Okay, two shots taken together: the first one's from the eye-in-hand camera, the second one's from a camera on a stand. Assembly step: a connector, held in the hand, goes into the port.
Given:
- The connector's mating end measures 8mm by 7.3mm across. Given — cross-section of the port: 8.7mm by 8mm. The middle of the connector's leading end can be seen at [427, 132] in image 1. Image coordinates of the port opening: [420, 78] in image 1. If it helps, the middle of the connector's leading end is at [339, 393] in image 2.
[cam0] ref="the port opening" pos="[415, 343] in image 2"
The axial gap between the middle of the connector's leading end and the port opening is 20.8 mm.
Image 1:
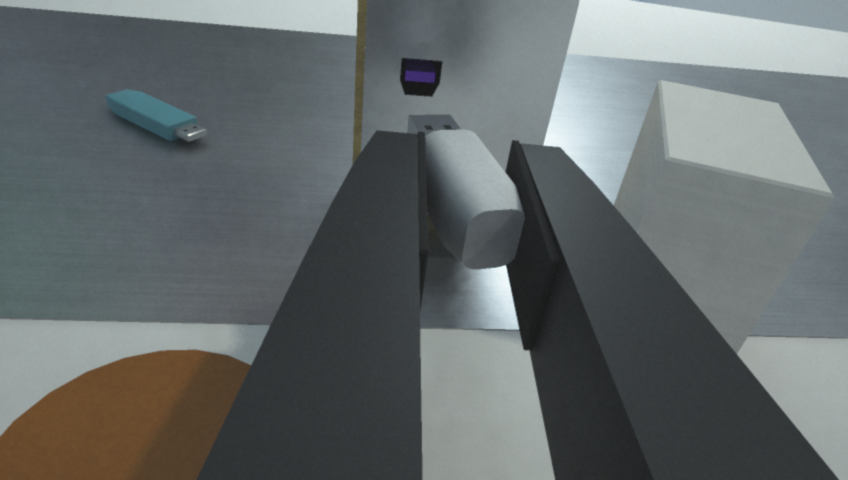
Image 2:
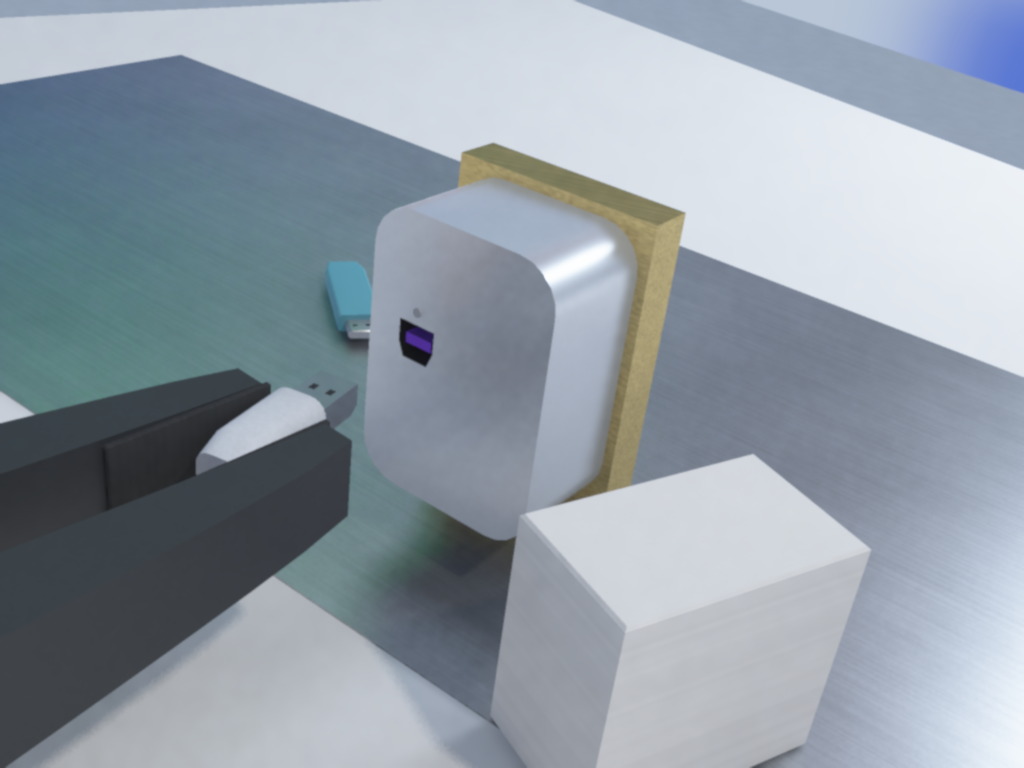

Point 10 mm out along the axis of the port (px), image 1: [423, 95]
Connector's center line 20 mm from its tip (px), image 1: [460, 187]
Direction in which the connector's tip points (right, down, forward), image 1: [-0.27, -0.59, 0.76]
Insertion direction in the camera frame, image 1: [-0.07, -0.59, 0.80]
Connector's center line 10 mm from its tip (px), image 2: [307, 417]
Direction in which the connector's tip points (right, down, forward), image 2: [0.44, -0.41, 0.80]
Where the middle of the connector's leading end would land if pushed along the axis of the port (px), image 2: [415, 356]
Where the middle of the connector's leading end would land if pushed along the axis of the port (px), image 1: [419, 91]

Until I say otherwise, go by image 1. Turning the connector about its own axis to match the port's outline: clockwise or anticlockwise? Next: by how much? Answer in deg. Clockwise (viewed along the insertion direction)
0 degrees

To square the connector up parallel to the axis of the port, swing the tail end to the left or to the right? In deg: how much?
Left, 11 degrees

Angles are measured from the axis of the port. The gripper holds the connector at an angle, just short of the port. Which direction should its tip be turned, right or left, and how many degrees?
Right, 11 degrees

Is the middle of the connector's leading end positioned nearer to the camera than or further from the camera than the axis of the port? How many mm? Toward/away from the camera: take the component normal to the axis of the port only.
Further, 2.8 mm

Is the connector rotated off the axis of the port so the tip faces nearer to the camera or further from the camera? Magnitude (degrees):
Nearer, 3 degrees

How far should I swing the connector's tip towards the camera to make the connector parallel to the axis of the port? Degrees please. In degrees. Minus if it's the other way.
-3

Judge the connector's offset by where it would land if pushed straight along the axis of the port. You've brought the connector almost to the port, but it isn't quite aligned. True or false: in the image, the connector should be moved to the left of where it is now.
False

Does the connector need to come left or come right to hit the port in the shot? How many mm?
Right, 0.6 mm

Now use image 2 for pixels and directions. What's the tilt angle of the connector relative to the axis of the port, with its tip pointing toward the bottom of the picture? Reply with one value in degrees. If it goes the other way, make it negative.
-7

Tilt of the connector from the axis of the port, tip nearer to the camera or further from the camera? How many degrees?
Further, 8 degrees

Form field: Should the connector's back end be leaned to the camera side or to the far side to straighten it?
The back end should be leaned 8° to the far side.
